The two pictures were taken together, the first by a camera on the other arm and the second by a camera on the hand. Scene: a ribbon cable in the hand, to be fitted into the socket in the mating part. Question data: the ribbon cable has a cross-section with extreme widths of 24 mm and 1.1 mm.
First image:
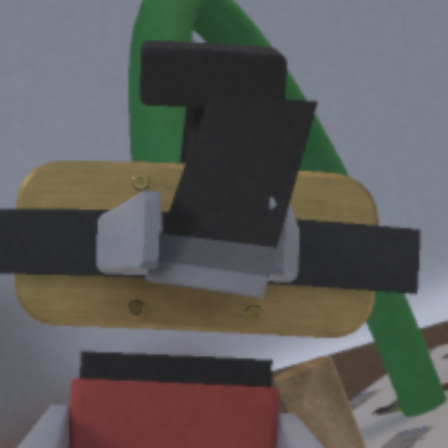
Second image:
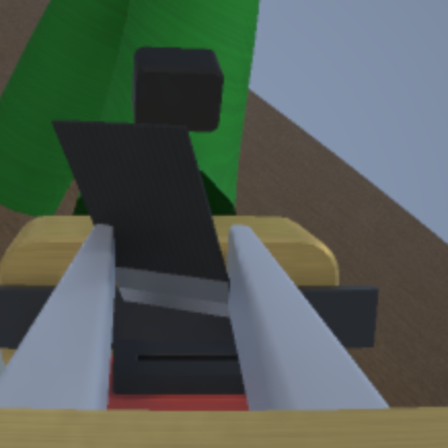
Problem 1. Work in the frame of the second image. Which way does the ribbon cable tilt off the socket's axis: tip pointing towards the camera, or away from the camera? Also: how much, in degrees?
away, 15°
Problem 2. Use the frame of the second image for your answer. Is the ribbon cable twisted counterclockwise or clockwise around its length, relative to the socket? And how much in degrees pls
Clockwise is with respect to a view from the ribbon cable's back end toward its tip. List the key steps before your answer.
Across its tip, its midline runs from [124, 298] to [237, 316]
Matched to the socket, that would run from [119, 318] to [240, 294]
So it's rolled about 25° clockwise
Answer: clockwise, 25°
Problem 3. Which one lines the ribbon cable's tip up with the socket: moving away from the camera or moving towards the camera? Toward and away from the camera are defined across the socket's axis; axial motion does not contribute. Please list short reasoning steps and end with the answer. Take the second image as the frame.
The second image: tip at [179, 307], socket at [198, 357]
The first image: tip at [202, 288], socket at [176, 355]
Let g be the gap along the axis, d the offset away from the second image's camera, and s the offset to the right in the second image
s ≈ -4.3 mm
In the second image it looks 9.4 mm out along the axis: 0.79 g + 0.61 d + 0.01 s = 9.4
In the first image it looks 12.9 mm out along the axis: 1.0 g + 0.01 d = 12.9
Solving: g = 12.9 mm, d = -1.2 mm
Answer: away
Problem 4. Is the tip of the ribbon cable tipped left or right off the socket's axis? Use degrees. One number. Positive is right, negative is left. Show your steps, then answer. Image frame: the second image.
Tip at [179, 307]
30 mm back along its center line: [139, 191]
If it were straight, that would be at [185, 164]
The difference has a component of 42.6 px left
At about 5.85 px/mm, that's 42.6 / 5.85 = 7.3 mm
Its back end leans asin(7.3 / 30) = 14° that way, so its tip points right
Answer: 14
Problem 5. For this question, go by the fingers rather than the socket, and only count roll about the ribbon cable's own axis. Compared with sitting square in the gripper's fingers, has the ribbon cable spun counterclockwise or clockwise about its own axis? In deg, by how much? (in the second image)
clockwise, 23°
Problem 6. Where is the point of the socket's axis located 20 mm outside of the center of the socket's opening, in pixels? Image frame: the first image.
[180, 248]
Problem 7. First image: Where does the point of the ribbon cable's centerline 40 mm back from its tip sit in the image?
[256, 115]
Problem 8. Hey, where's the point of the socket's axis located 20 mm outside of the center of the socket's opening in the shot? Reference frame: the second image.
[203, 273]
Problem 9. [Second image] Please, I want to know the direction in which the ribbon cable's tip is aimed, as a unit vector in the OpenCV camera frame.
[0.28, 0.69, 0.67]
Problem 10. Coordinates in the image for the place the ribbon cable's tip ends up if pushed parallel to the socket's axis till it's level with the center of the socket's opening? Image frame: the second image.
[177, 359]
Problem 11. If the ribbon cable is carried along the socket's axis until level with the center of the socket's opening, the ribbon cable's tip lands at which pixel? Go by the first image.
[199, 356]
